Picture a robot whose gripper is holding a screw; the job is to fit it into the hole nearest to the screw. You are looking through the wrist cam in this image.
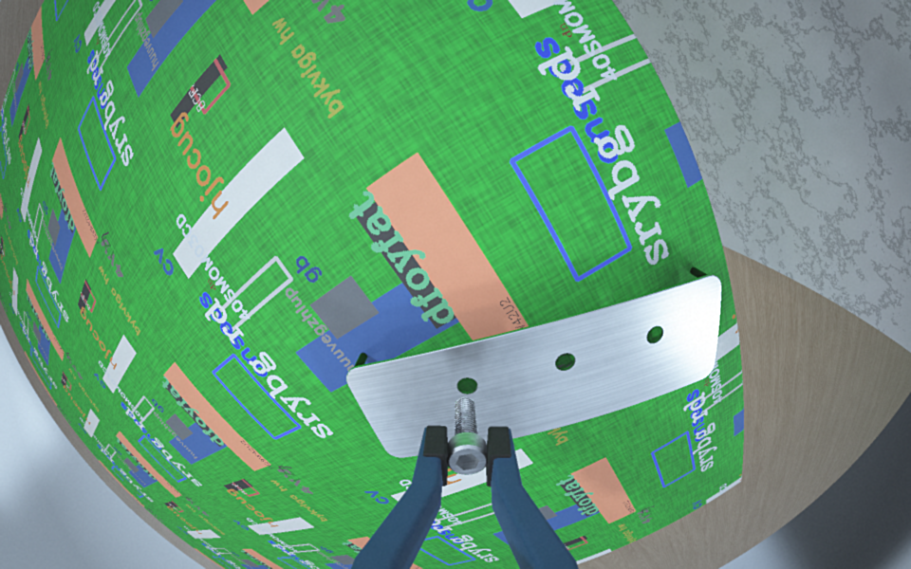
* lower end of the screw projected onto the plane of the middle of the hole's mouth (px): (464, 380)
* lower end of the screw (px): (464, 405)
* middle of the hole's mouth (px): (467, 386)
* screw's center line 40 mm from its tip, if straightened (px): (464, 471)
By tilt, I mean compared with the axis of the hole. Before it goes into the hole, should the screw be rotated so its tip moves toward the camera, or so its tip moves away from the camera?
It should be rotated so its tip moves toward the camera.
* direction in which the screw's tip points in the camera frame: [-0.03, -0.23, 0.97]
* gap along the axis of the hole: 0.0195 m
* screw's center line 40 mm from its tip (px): (467, 461)
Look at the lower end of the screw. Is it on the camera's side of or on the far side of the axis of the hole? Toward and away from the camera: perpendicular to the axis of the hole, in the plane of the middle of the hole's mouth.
camera's side
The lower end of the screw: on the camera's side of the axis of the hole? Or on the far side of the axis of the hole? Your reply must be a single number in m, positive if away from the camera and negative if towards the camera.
-0.0035
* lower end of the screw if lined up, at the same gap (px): (467, 410)
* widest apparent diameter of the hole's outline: 21 px
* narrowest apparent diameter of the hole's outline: 17 px
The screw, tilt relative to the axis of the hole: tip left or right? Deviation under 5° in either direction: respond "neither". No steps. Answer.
neither
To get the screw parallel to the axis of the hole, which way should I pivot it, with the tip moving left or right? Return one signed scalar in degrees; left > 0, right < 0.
-1
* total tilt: 9°
